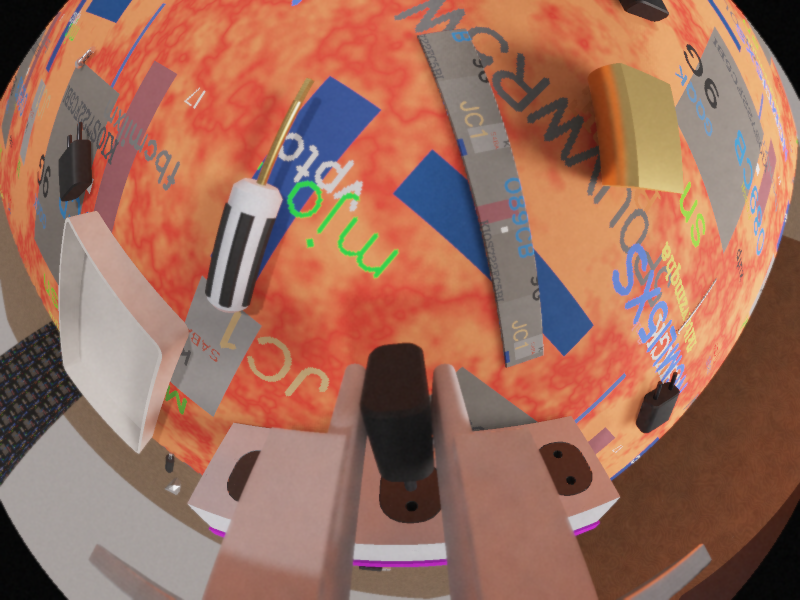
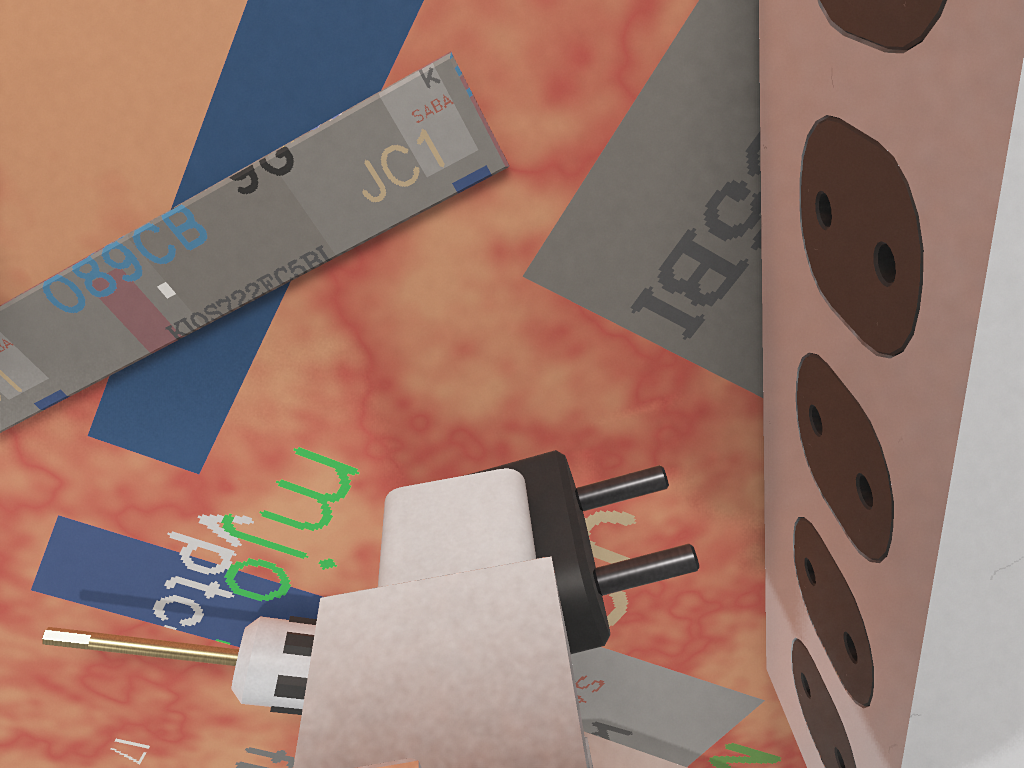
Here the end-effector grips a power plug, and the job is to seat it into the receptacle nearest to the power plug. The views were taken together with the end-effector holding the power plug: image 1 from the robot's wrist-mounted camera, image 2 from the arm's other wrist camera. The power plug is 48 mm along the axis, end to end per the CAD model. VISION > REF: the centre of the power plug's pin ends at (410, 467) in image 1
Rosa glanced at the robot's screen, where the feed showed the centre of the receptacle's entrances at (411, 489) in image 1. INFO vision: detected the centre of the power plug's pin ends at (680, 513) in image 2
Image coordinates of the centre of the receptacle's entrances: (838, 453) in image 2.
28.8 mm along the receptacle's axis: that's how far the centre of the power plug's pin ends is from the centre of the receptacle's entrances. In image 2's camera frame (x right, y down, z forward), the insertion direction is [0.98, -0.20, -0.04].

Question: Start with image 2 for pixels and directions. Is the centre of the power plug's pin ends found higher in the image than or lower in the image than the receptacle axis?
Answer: lower
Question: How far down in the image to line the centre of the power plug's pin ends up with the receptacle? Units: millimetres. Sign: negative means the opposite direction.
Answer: -5
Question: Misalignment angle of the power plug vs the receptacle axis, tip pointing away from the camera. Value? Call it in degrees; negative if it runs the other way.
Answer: -4
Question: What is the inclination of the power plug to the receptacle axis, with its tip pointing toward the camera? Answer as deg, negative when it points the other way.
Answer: 4
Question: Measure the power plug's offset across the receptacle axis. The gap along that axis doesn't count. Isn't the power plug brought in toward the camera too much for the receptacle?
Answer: Yes
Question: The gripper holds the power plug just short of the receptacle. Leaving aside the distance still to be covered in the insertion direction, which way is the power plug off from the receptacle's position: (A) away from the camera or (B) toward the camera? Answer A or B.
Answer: B
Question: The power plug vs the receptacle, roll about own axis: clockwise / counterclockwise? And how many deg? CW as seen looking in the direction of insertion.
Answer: 0 degrees
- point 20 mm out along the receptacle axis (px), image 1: (411, 467)
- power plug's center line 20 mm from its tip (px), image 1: (405, 435)
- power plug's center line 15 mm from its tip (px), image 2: (592, 537)
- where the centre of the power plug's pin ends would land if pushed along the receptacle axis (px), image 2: (854, 479)
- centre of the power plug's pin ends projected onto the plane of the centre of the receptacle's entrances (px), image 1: (410, 500)
